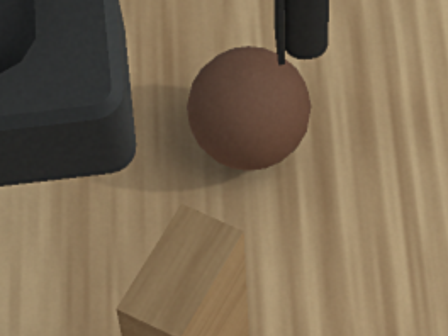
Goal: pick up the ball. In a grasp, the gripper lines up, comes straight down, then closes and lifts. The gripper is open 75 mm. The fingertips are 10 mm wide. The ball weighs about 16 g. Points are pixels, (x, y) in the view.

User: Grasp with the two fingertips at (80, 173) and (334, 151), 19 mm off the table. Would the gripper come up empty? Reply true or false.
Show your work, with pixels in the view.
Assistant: Way in: clear.
The fingers overlap it by 12 mm from their tips.
They only catch its edge, so the first finger pushes it aside.
Answer: true
